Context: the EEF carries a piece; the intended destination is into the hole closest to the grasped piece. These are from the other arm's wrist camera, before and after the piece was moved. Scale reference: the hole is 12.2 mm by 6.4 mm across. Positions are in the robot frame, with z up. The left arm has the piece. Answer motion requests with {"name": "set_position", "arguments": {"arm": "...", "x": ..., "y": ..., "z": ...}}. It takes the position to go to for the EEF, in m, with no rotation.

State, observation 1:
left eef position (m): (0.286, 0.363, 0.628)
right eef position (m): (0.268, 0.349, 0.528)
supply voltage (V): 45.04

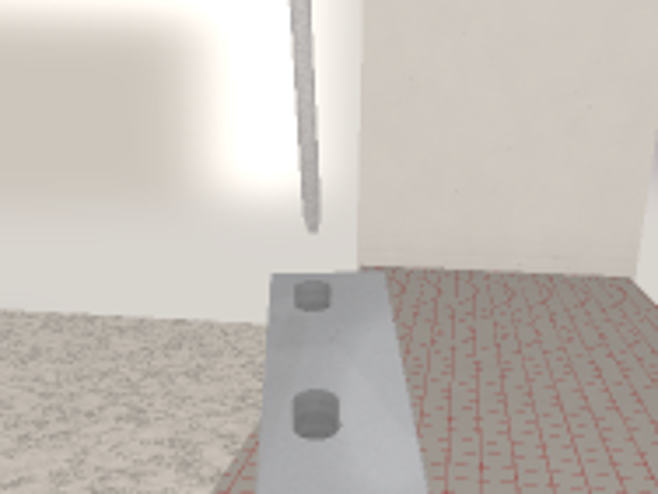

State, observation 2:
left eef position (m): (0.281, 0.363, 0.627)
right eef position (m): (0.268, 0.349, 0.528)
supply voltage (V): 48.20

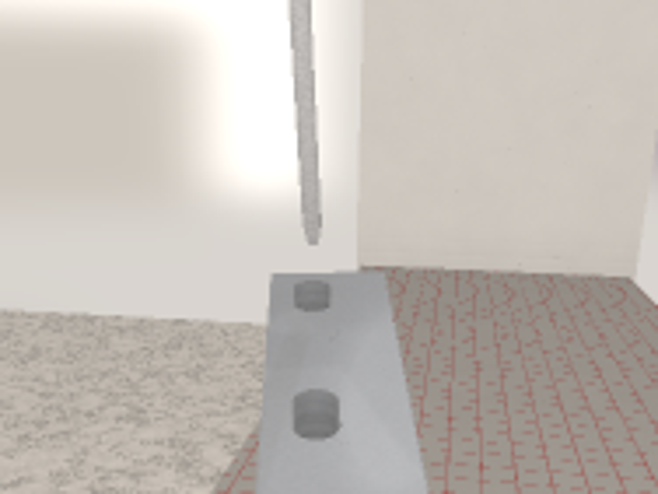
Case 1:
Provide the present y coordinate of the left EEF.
0.363 m
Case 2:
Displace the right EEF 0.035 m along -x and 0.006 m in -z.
{"name": "set_position", "arguments": {"arm": "right", "x": 0.233, "y": 0.349, "z": 0.522}}
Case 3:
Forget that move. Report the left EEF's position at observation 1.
(0.286, 0.363, 0.628)
